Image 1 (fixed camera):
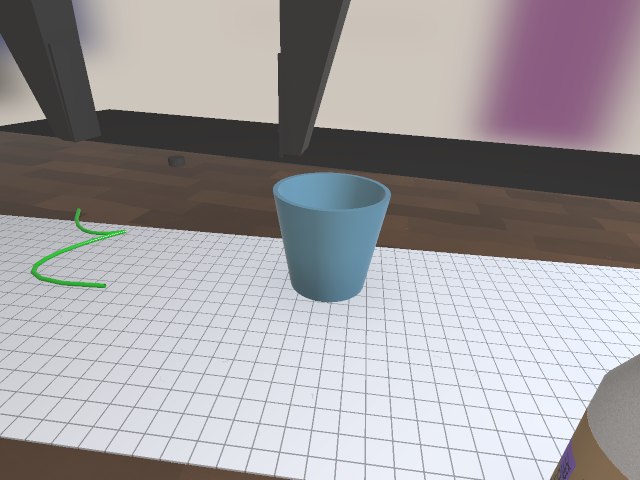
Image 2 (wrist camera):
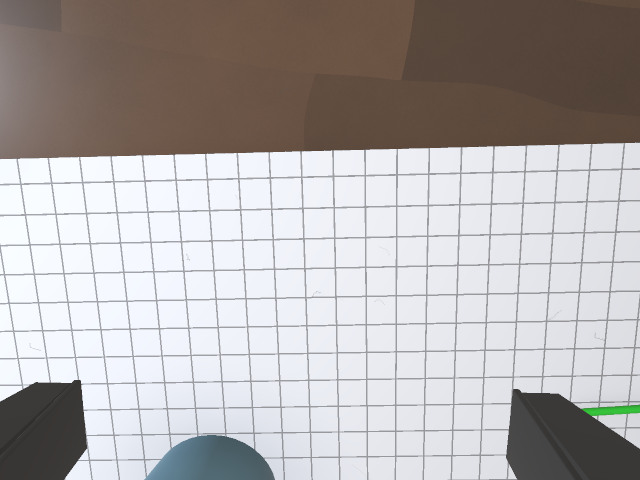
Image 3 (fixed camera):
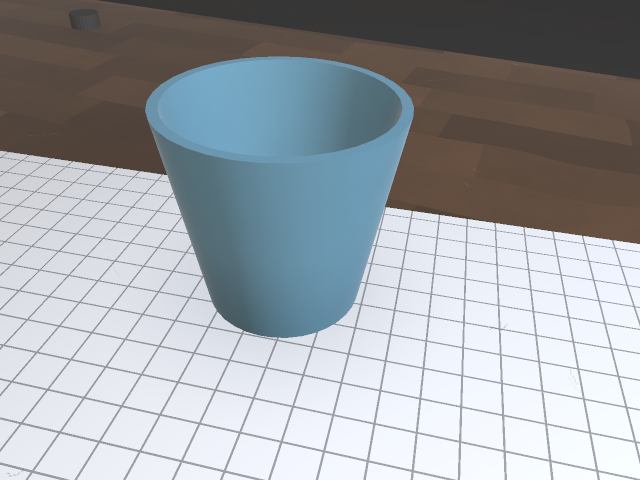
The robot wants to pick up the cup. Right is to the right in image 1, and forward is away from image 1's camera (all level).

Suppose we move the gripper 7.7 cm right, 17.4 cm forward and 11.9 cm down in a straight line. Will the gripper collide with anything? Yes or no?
Yes
